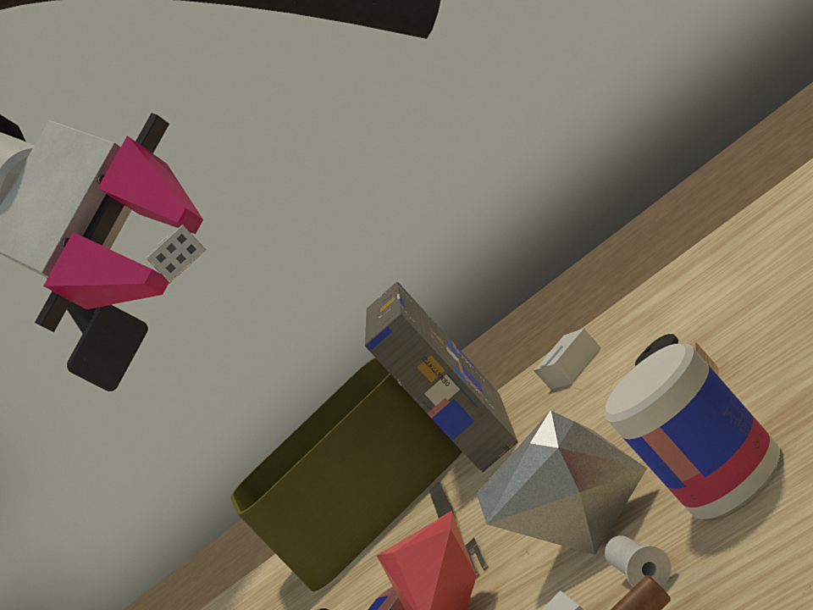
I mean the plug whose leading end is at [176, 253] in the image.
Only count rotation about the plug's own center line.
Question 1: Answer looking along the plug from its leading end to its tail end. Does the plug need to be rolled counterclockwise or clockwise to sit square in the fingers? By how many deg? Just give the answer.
Counterclockwise, 18.9°
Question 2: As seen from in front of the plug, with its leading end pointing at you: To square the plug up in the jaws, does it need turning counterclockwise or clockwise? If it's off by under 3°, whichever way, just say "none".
Counterclockwise
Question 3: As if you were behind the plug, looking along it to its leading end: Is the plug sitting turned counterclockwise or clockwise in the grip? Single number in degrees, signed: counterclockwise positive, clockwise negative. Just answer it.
18.9
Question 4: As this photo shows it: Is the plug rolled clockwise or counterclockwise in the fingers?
Clockwise
